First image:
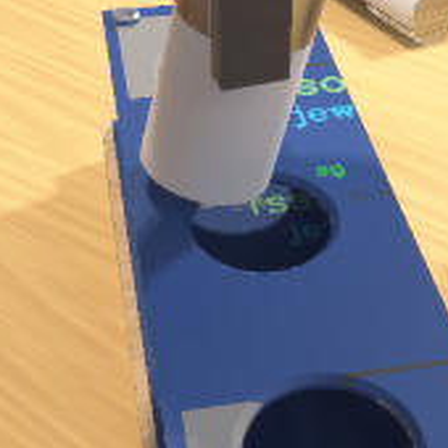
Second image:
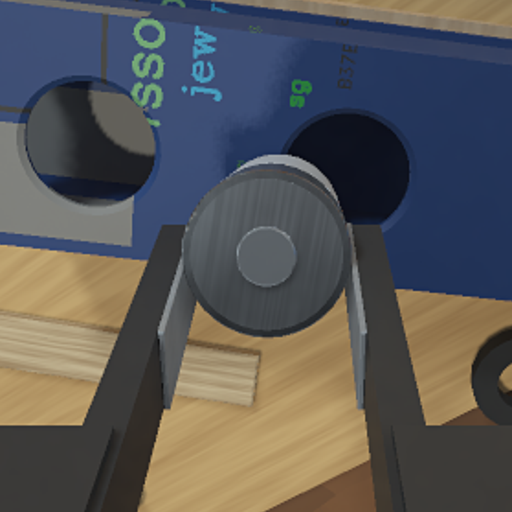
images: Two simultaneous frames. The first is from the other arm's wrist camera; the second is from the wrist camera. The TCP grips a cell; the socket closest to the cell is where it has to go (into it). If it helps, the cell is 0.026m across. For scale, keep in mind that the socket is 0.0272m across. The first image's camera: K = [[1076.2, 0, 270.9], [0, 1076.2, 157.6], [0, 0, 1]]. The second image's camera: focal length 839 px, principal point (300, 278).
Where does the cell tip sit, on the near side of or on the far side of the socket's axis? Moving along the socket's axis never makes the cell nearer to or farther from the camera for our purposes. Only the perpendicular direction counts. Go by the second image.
far side
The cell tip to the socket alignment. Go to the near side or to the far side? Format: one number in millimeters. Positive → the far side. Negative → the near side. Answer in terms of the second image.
-6.7
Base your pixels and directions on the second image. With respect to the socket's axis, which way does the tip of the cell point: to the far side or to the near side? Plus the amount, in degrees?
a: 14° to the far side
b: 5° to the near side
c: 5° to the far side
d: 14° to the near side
a
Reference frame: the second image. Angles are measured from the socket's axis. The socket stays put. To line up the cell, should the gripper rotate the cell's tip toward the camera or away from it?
Rotate the tip 14° toward the camera.
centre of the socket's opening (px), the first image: (262, 218)
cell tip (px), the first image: (204, 166)
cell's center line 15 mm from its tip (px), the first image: (222, 102)
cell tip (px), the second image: (278, 216)
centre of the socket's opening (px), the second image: (346, 178)
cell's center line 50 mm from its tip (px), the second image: (266, 255)
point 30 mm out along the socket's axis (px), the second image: (354, 232)
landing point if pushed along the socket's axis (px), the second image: (278, 210)
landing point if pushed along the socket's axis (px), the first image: (205, 180)
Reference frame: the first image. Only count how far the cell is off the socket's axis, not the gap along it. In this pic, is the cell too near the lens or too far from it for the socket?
Too far
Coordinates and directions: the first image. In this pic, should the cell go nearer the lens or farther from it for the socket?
Nearer
